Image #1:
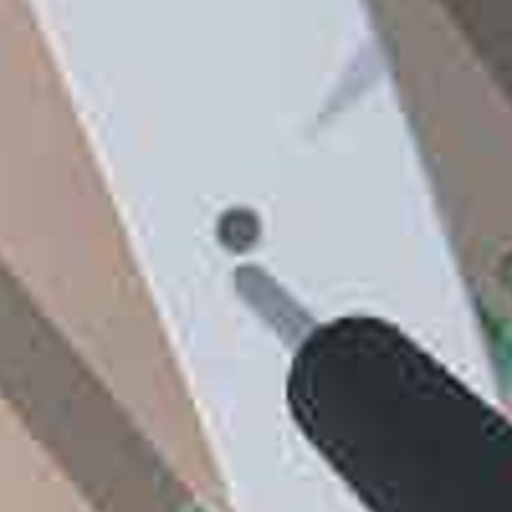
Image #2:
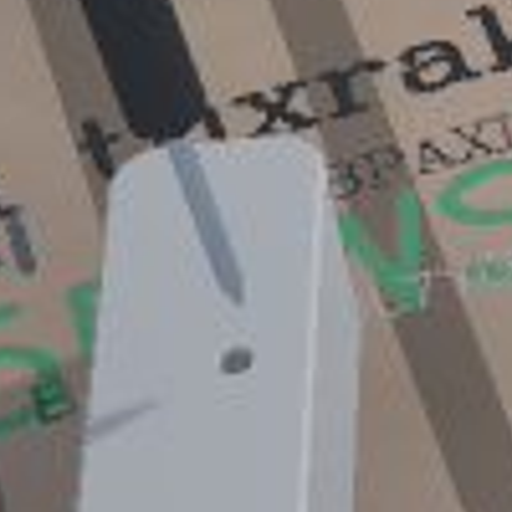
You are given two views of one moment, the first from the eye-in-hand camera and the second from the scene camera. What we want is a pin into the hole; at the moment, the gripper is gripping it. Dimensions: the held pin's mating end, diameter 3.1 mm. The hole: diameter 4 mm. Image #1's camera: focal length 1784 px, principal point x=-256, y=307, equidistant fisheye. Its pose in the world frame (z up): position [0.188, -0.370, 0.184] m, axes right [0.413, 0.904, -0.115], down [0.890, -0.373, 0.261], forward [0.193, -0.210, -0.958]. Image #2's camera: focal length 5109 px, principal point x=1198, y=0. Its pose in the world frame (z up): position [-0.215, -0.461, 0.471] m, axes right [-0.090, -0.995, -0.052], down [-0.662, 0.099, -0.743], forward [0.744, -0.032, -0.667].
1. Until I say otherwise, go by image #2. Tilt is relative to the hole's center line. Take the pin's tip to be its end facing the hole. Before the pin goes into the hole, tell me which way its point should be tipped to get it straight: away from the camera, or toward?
Away
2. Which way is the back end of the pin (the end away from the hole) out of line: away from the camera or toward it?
Away from the camera
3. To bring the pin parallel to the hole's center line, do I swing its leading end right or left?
left
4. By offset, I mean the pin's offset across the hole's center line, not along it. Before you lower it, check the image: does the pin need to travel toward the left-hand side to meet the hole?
Yes
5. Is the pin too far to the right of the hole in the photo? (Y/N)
Y
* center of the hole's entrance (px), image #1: x=240, y=229
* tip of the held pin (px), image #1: x=235, y=268
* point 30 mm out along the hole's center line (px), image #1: x=303, y=319
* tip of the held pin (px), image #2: x=240, y=307
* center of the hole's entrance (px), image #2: x=234, y=360
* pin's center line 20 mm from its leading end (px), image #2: x=194, y=184
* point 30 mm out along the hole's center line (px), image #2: x=189, y=183
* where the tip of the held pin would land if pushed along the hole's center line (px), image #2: x=252, y=353
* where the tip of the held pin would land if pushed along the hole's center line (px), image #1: x=221, y=246
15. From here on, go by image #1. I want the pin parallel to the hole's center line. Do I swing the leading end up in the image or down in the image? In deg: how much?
0°
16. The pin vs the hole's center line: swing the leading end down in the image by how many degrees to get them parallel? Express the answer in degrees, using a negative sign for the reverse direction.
0
